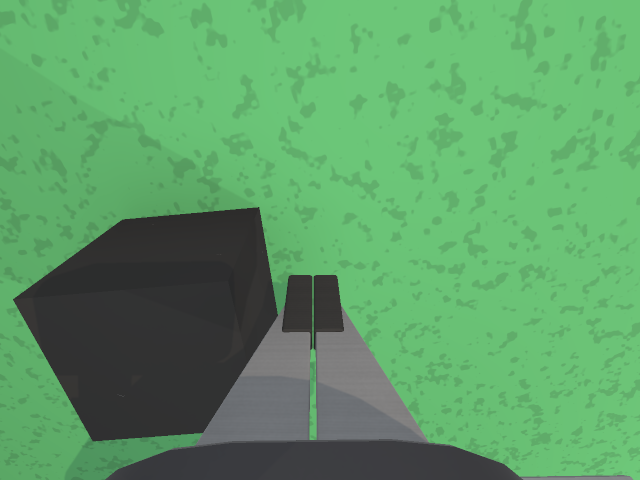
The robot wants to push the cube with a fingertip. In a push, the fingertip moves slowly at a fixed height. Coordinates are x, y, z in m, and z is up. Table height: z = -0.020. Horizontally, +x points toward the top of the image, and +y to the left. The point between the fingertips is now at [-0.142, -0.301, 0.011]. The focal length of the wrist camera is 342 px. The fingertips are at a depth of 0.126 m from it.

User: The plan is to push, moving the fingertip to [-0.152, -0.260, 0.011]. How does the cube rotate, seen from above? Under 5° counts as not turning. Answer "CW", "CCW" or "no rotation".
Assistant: no rotation

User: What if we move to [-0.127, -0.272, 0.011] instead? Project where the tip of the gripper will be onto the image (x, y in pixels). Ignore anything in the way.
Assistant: [229, 248]

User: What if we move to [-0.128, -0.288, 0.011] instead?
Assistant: [275, 248]
